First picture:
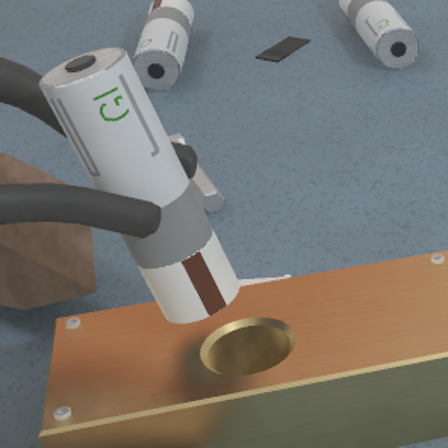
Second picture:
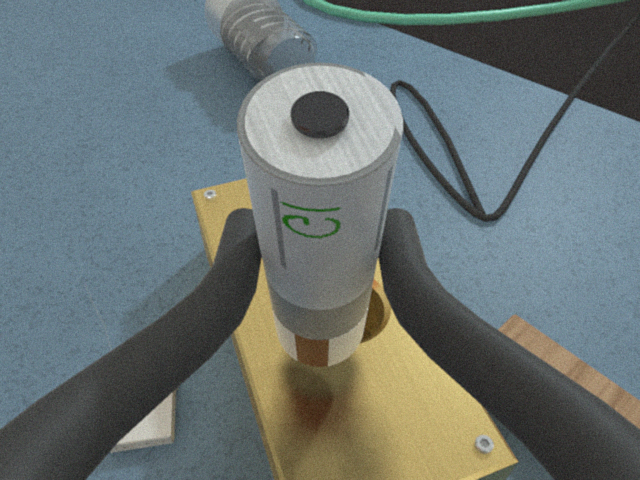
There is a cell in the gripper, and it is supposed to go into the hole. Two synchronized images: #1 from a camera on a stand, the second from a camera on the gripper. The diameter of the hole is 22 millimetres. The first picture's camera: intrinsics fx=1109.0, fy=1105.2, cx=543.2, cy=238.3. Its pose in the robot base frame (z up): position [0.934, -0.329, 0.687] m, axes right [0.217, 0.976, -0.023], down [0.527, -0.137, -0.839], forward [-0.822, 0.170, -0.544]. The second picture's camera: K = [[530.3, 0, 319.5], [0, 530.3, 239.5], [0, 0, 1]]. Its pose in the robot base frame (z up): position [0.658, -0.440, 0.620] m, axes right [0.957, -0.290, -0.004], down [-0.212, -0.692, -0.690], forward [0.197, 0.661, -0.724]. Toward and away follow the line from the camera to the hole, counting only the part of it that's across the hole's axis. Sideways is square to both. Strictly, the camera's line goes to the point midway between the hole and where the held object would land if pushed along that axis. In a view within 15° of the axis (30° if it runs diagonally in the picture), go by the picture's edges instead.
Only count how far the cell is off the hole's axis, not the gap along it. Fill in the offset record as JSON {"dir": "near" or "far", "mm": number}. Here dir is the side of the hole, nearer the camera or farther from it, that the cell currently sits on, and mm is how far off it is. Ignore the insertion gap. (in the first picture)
{"dir": "far", "mm": 11.3}
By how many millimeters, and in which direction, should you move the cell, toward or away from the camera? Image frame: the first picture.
11.3 mm toward the camera
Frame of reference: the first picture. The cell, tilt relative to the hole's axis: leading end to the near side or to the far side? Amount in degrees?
near side, 5 deg
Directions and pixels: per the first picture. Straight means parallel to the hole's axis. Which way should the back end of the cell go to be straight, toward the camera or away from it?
Toward the camera, by 5°.
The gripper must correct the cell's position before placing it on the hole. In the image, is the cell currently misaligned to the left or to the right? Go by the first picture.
To the left
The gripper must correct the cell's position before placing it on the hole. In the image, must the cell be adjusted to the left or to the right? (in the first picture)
To the right
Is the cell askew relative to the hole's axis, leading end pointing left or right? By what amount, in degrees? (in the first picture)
right, 12 deg
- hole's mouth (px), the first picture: (248, 345)
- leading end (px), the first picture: (202, 300)
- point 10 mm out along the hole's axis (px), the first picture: (242, 315)
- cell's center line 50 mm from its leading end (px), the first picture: (119, 139)
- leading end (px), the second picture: (320, 324)
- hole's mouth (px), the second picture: (344, 305)
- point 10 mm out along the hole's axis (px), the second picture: (345, 282)
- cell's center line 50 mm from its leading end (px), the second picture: (320, 207)
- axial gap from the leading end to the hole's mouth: 9.8 mm
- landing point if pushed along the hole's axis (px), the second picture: (320, 346)
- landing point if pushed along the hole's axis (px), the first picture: (209, 329)
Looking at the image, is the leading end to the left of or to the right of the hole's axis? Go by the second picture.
left
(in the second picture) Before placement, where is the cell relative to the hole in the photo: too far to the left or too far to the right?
It's too far to the left.
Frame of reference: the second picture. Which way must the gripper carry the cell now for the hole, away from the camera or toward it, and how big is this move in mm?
Away from the camera, 13.1 mm.
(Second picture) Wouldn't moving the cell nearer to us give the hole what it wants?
No
